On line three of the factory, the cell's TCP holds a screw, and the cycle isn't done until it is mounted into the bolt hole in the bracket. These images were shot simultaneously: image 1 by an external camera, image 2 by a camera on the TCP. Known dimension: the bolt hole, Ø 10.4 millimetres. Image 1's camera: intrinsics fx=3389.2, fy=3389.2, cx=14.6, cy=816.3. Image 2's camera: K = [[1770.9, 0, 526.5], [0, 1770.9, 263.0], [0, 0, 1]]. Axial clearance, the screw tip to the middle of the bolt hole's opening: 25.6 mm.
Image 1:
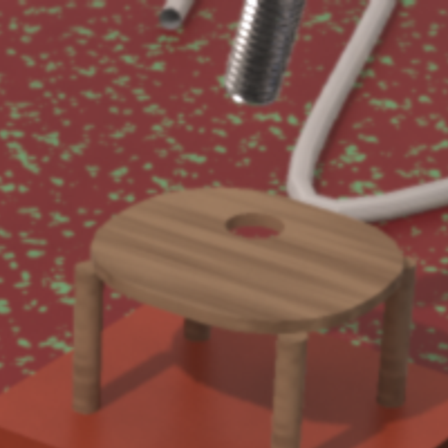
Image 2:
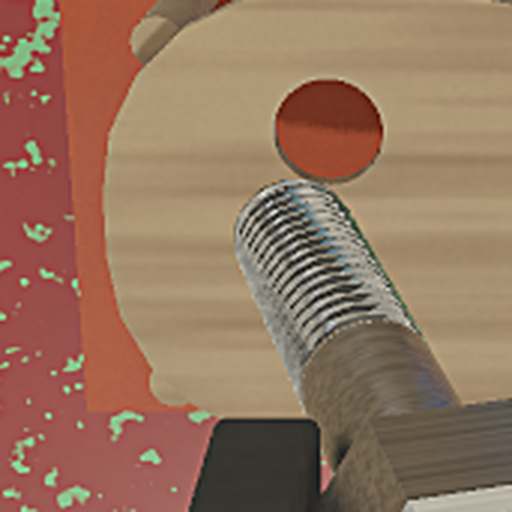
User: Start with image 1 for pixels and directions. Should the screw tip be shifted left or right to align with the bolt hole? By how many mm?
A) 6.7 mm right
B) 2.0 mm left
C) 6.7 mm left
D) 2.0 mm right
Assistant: D
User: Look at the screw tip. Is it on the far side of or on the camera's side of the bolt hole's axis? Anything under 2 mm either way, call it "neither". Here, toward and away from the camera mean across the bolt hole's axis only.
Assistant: neither
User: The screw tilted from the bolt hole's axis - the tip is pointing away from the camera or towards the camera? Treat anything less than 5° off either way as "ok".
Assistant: away
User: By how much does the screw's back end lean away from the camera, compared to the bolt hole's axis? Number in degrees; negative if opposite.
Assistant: -16
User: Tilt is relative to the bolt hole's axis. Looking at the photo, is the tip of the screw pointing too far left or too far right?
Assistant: It's pointing too far left.
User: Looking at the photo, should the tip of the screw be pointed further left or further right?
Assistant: It should be pointed further right.
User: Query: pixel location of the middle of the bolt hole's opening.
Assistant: (255, 225)
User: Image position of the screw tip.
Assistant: (250, 89)
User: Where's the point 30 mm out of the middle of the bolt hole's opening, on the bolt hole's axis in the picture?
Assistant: (263, 63)
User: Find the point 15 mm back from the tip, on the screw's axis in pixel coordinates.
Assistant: (270, 18)
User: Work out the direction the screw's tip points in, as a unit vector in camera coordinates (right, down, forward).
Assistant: [-0.17, 0.61, 0.77]
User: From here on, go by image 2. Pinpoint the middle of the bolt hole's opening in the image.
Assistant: (328, 132)
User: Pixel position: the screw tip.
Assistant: (291, 231)
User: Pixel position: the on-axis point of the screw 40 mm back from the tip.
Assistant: (428, 497)
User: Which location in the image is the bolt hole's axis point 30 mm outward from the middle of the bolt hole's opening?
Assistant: (302, 229)
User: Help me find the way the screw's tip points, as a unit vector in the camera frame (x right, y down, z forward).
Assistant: [-0.33, -0.43, 0.84]
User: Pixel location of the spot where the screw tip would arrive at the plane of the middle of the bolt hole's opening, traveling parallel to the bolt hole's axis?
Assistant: (315, 149)
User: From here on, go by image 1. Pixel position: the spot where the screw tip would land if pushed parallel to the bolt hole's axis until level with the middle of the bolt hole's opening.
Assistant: (243, 227)
